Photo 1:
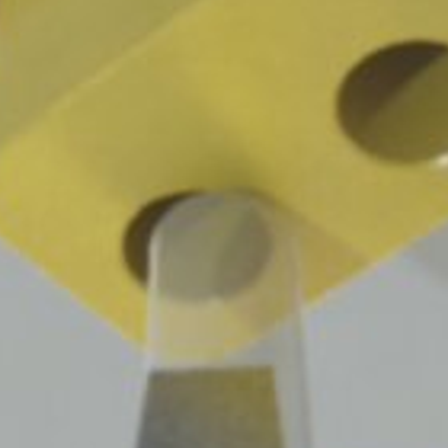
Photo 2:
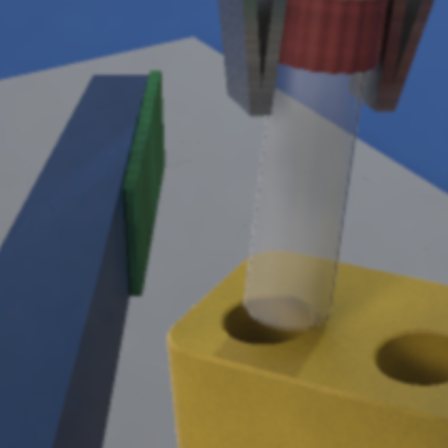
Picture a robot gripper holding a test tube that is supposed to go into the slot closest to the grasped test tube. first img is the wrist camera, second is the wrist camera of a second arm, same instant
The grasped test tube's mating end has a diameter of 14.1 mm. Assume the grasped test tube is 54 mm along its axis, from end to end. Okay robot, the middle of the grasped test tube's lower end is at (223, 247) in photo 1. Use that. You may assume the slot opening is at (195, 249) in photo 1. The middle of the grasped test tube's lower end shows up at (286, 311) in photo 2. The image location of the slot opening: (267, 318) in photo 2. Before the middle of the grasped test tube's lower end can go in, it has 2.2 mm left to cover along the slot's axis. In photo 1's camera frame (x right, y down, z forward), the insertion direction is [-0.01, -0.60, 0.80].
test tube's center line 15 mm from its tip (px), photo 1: (225, 339)
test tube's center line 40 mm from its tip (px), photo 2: (317, 75)
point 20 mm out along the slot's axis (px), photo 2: (260, 208)
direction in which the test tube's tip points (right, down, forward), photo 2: [-0.11, 0.94, 0.32]
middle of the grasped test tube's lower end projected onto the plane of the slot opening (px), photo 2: (287, 323)
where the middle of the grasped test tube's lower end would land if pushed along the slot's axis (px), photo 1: (223, 231)
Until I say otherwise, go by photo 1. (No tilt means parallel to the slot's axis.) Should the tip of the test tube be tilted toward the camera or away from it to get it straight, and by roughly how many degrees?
Toward the camera, 10.3°
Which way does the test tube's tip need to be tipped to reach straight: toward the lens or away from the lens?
Toward the lens, by 10.3°.
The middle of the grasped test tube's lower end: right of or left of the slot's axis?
right
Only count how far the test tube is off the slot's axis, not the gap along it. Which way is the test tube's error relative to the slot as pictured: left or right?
Right
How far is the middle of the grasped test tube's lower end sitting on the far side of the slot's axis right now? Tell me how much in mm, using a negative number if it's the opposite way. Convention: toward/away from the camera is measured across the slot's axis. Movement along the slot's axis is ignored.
-2.5
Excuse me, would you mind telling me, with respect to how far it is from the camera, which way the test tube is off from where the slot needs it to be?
Too near the camera
